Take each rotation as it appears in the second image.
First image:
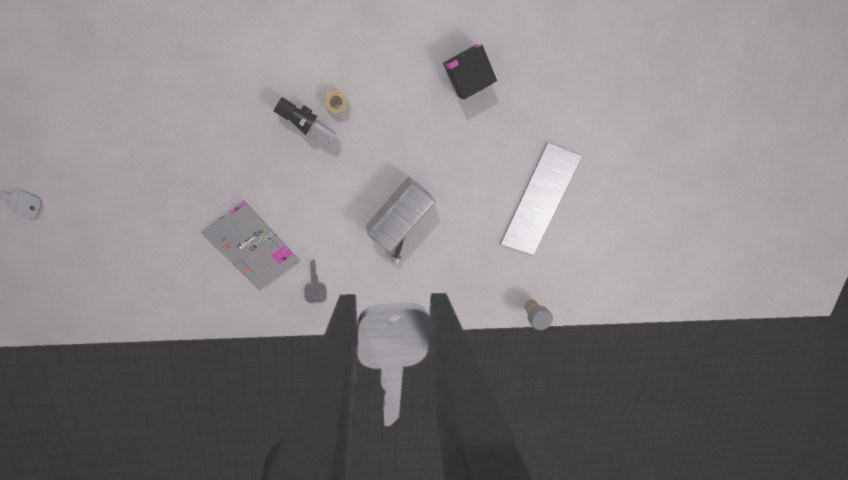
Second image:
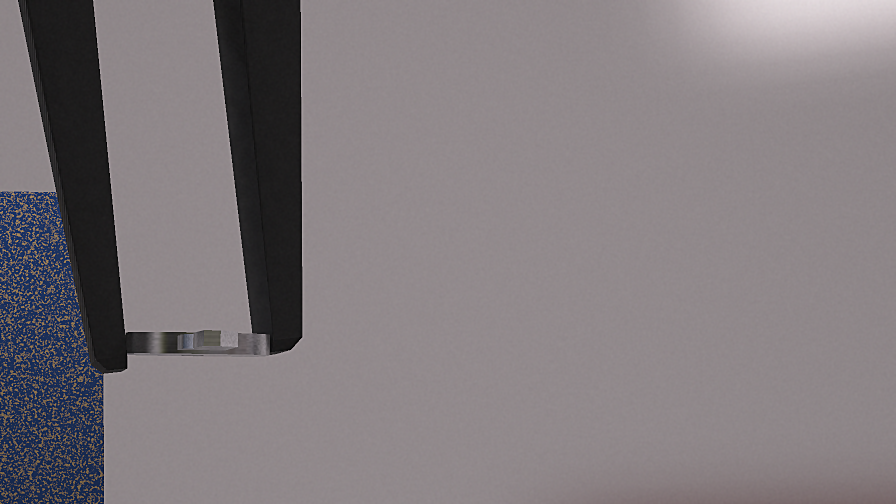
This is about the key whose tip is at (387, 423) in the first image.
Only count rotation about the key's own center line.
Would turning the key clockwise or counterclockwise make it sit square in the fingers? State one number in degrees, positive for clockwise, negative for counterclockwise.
-7
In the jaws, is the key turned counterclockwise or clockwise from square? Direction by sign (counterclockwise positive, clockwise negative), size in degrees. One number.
-7
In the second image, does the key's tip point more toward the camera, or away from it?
toward
